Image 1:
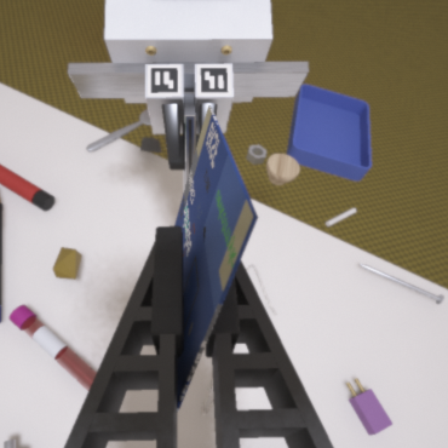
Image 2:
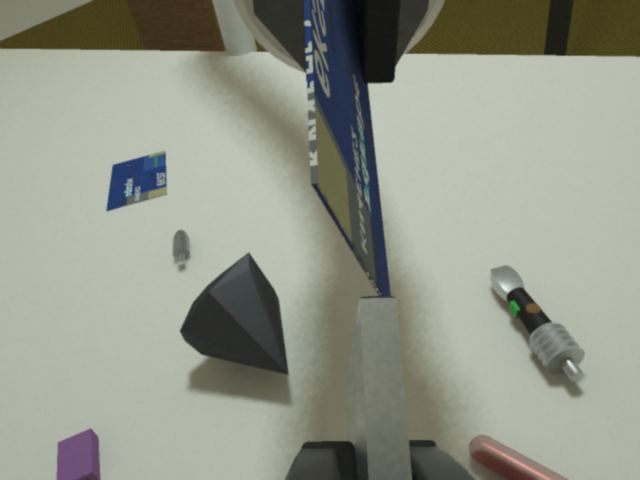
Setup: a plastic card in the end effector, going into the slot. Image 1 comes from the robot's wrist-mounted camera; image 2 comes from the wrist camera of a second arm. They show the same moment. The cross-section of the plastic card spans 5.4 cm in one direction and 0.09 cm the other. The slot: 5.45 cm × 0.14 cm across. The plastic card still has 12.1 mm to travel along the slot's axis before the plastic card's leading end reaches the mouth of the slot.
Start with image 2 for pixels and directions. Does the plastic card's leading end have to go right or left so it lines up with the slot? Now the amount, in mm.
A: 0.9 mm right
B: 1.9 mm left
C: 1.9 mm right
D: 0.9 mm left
D
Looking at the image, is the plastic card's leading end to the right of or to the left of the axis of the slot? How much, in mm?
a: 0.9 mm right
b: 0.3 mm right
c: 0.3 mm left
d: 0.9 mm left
a
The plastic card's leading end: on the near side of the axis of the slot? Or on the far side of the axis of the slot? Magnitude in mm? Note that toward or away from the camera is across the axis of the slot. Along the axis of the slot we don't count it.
9.3 mm to the near side
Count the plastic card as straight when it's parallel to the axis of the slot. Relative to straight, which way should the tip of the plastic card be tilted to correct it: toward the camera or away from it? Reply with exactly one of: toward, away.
toward
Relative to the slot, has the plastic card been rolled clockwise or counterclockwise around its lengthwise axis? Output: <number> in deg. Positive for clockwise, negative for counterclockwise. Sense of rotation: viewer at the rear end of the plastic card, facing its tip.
15.6
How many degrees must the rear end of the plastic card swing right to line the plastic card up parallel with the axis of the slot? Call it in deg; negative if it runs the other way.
1.6
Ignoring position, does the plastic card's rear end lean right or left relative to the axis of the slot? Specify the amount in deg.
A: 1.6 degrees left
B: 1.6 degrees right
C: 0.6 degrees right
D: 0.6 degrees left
A
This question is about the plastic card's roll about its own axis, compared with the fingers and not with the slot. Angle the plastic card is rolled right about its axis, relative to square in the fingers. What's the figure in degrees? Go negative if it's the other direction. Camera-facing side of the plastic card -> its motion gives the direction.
-15.6
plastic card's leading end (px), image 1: (190, 172)
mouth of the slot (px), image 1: (190, 180)
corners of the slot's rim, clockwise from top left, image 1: (188, 121), (191, 121), (192, 230), (189, 230)
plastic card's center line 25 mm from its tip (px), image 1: (193, 199)
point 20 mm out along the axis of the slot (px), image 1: (191, 201)
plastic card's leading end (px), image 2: (363, 266)
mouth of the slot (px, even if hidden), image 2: (363, 355)
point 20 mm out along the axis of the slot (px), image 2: (357, 247)
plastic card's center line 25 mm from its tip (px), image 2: (352, 140)
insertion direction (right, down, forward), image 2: [0.01, 0.89, -0.46]
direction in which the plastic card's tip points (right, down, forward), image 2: [0.04, 0.90, -0.43]
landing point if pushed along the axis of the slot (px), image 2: (367, 340)
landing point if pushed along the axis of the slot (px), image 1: (190, 160)
